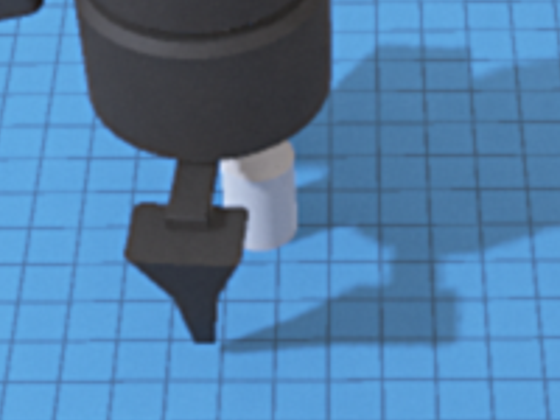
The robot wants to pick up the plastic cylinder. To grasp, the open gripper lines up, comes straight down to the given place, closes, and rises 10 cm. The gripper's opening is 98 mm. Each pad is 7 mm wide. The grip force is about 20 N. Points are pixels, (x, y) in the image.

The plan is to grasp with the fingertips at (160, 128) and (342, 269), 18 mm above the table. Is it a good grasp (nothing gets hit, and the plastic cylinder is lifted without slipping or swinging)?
Yes.
